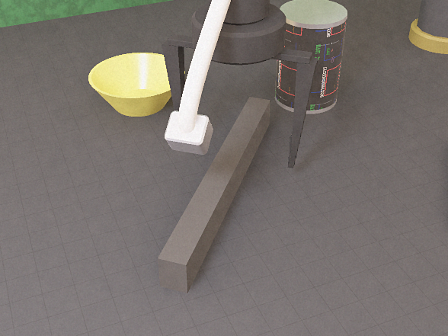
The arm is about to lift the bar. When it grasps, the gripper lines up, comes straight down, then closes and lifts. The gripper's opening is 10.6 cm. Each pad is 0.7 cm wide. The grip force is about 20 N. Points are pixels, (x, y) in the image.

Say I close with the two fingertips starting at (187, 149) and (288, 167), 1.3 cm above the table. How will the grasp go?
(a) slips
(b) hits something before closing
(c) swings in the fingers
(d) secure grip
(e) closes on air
d
